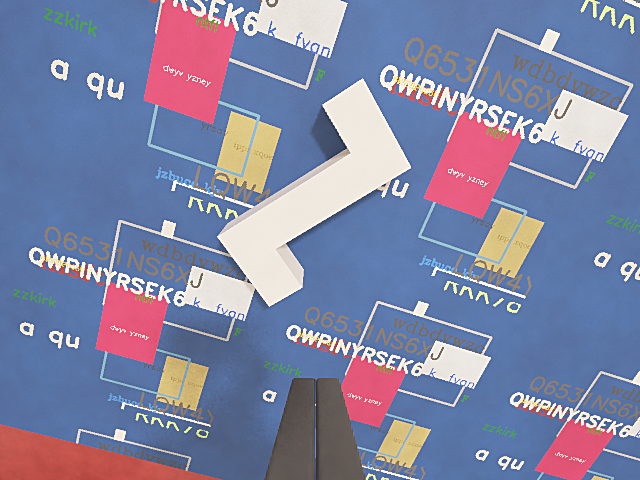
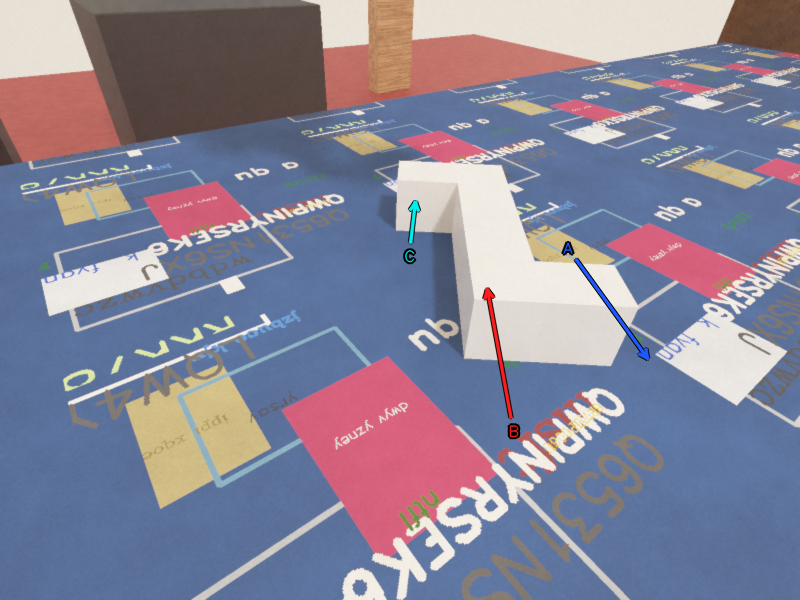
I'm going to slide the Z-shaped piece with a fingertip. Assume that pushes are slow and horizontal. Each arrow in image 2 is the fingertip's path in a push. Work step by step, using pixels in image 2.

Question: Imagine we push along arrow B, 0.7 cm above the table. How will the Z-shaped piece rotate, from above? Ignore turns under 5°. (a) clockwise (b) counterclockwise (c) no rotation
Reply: Center of mass: [486, 244]
Path: [510, 417] to [487, 289]
Looking along the push, its line passes 0.1 cm left of the center of mass.
That leaves almost no lever to turn it.
Answer: c
